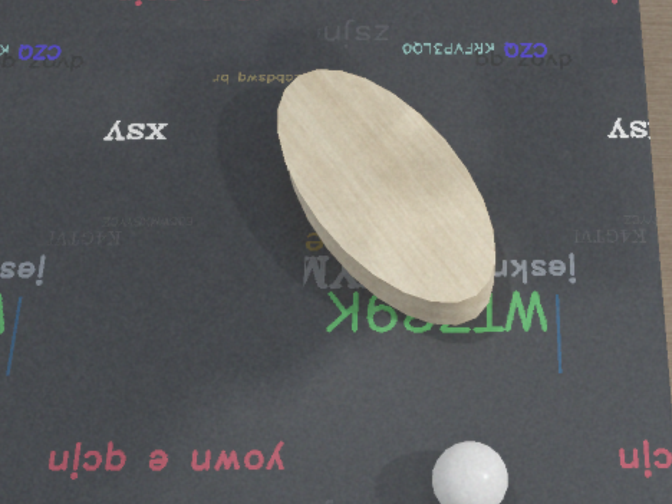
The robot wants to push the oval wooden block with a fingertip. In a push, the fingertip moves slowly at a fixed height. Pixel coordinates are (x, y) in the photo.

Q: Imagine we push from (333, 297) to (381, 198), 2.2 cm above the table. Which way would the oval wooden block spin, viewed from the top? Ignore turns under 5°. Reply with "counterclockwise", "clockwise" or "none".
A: none

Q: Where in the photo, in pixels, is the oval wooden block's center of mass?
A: (385, 194)

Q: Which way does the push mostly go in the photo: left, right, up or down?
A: up
